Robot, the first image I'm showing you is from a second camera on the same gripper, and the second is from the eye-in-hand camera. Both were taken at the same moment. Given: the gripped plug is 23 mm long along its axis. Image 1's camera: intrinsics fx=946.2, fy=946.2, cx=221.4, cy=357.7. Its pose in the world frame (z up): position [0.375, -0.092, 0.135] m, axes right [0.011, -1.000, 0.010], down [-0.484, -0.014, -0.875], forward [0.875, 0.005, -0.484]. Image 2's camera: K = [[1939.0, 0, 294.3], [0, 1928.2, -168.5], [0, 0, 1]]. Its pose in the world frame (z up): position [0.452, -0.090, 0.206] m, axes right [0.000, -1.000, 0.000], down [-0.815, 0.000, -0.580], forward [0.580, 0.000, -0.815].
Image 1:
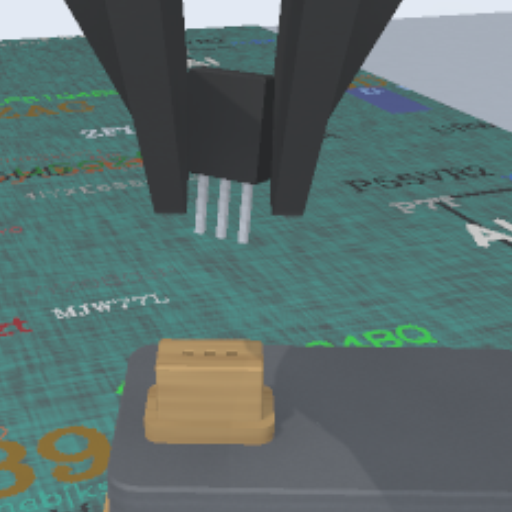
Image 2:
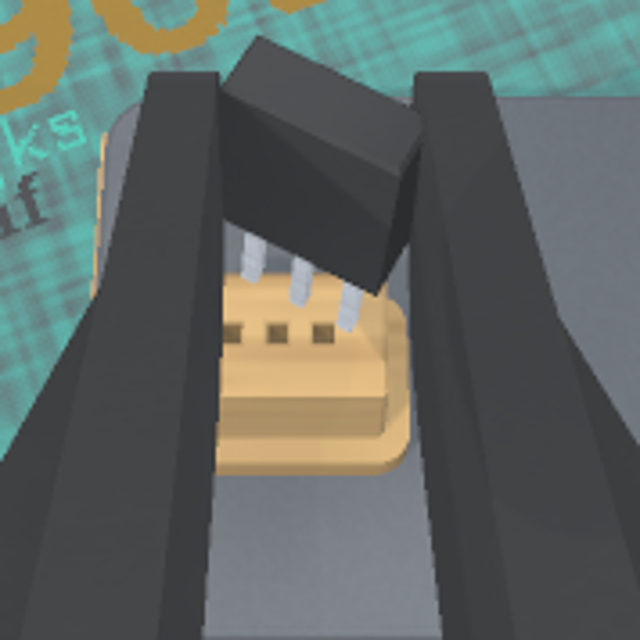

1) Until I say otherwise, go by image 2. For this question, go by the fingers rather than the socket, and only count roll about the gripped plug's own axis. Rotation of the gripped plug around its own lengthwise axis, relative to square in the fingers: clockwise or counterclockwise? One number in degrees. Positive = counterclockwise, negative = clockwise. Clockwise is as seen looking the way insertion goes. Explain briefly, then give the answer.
Across its bottom, its midline runs from [245, 270] to [354, 326]
Square in the fingers, that would run from [237, 296] to [361, 300]
So it's rolled about 28° clockwise
So: -28
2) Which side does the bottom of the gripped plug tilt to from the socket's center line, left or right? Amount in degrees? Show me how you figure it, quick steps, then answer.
Bottom at [299, 298]
20 mm back along its center line: [323, 126]
If it were straight, that would be at [299, 163]
The difference has a component of 24.5 px right
At about 17.58 px/mm, that's 24.5 / 17.58 = 1.4 mm
Its top leans asin(1.4 / 20) = 4° that way, so its bottom points left
So: 4° left
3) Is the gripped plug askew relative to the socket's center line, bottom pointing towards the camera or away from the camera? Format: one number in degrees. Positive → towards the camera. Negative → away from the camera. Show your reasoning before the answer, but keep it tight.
If it were straight, the gripped plug would be seen about 22° from end-on
It's seen about 29° from end-on
Its top leans 29 - 22 = 7° away from the camera, so its bottom points towards the camera
So: 7
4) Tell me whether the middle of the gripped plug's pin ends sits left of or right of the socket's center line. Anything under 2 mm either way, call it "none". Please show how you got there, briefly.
Bottom at [299, 298], socket at [277, 332]
Gap along the axis ≈ 22.0 mm
Pushed straight in, it lands at [298, 411]
Its miss has a component of 20.5 px right
Scale that way ≈ 13.33 px/mm
Offset = 20.5 / 13.33 = 1.5 mm
So: none
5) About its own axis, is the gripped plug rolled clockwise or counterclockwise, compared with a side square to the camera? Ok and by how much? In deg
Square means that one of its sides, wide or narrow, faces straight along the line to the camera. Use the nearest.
21° clockwise
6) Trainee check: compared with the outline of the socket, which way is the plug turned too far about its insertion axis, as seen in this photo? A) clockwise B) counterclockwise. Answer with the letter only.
A
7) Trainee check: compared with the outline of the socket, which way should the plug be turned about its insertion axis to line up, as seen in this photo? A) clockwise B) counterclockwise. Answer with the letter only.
B
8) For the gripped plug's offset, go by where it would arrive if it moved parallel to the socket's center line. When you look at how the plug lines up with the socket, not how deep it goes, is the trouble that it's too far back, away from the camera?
No
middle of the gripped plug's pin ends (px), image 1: [221, 237]
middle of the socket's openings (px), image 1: [210, 352]
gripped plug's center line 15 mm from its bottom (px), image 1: [229, 129]
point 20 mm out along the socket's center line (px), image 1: [210, 234]
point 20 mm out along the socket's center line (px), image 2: [275, 224]
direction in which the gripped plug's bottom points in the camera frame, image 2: [-0.07, 0.67, 0.74]
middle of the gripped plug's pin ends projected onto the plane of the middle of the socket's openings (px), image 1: [219, 371]
